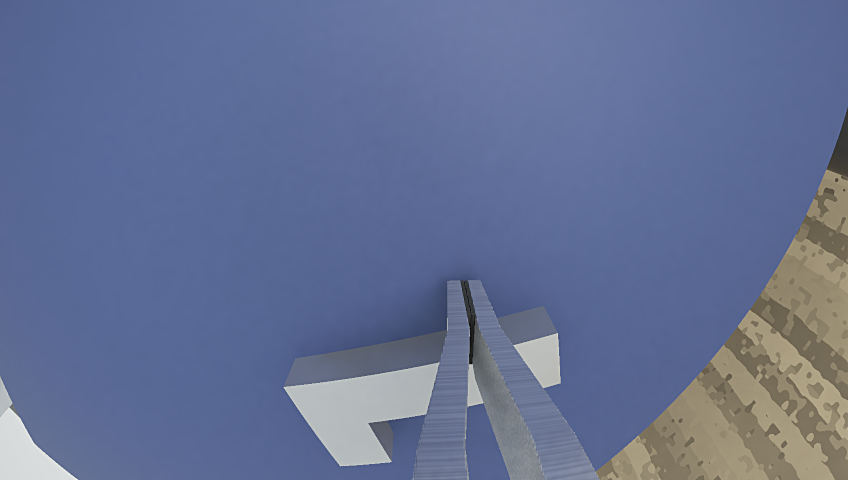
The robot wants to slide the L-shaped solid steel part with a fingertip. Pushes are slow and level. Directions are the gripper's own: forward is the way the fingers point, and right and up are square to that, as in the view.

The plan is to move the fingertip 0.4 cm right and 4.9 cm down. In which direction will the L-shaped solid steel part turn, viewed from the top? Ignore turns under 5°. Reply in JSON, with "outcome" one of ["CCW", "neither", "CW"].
{"outcome": "CW"}

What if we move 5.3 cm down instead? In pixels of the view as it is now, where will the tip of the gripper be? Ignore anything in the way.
[459, 399]
